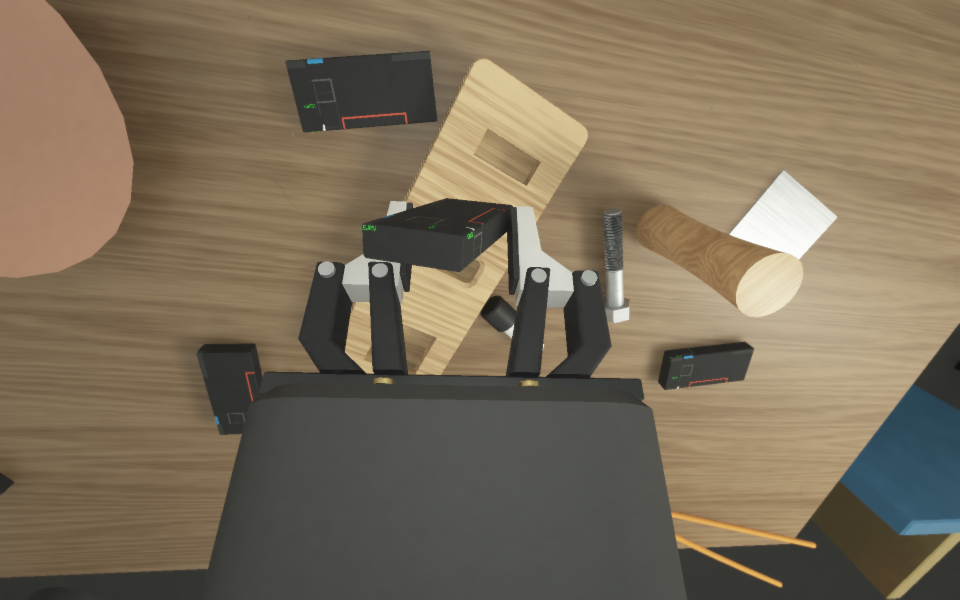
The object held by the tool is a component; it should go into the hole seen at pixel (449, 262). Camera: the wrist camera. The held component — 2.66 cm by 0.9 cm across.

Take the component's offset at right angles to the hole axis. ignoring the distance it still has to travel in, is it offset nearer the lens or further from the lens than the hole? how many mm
nearer the lens, 29.6 mm
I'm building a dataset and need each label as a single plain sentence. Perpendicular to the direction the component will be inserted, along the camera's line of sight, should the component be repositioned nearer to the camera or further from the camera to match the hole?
It should be repositioned further from the camera.
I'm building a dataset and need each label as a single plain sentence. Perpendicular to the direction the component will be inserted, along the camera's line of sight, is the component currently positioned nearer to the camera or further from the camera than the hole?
It is positioned nearer to the camera.
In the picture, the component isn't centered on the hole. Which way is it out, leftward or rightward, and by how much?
Rightward, 17.4 mm
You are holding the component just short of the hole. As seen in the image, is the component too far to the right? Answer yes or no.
Yes
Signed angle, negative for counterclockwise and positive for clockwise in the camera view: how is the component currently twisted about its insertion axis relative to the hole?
-27°
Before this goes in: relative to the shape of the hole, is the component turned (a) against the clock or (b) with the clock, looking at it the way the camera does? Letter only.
a
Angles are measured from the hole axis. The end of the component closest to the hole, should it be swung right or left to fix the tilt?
It should be swung left.
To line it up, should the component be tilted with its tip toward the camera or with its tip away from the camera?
Tilt it 12° with its tip toward the camera.
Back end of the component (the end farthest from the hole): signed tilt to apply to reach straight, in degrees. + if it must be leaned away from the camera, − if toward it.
12°
